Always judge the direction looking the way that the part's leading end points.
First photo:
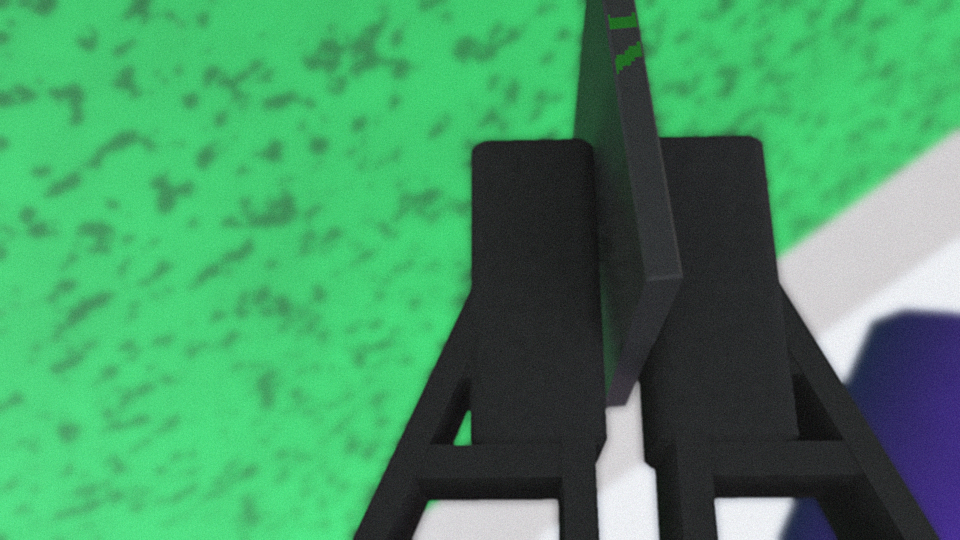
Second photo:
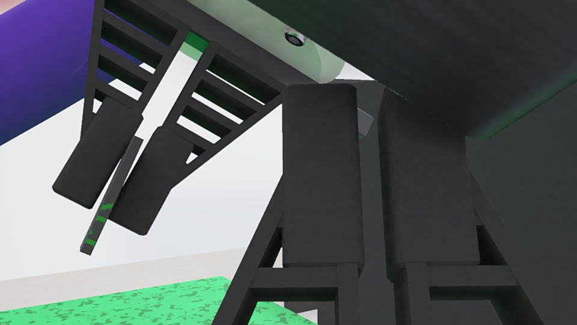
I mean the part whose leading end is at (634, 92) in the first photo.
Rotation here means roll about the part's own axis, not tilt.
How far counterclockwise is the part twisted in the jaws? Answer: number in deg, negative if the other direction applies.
-5
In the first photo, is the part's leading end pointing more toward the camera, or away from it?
Toward
